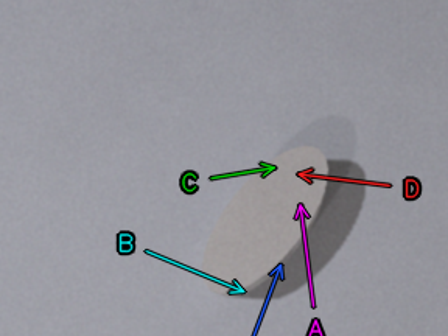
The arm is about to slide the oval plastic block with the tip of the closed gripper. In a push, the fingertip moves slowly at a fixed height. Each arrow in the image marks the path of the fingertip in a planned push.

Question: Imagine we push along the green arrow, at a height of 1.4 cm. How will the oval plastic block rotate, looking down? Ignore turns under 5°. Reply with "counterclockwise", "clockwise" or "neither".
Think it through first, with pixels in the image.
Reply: The push goes from [211, 178] to [274, 167].
In the image, it goes mostly right.
The center of mass is at [267, 221].
The push's line passes above the center of mass.
Pushing right, above the center of mass, turns it clockwise.
Answer: clockwise
